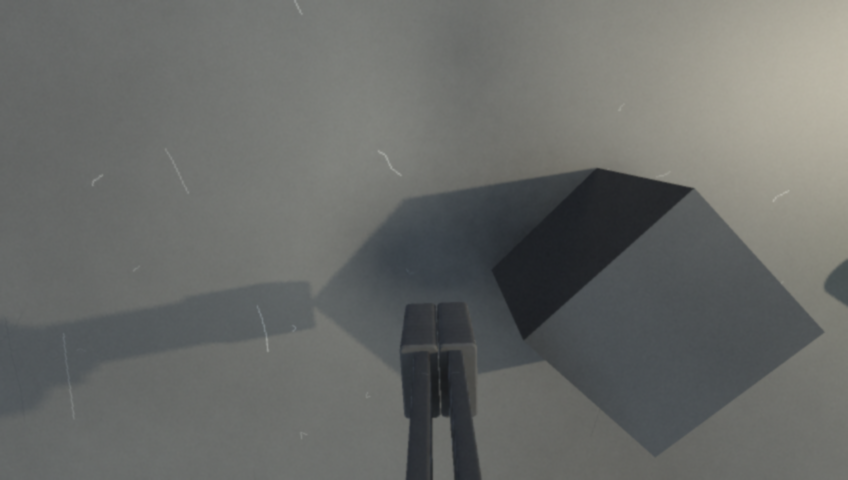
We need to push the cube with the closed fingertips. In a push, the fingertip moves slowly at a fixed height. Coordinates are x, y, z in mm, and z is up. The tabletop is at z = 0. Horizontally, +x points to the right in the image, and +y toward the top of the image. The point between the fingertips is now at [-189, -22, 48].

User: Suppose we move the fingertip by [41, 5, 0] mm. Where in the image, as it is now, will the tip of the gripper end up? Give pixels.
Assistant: [568, 319]

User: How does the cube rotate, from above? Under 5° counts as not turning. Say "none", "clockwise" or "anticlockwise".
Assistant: none

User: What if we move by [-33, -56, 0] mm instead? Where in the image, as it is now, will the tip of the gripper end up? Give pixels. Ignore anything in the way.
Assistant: [344, 472]
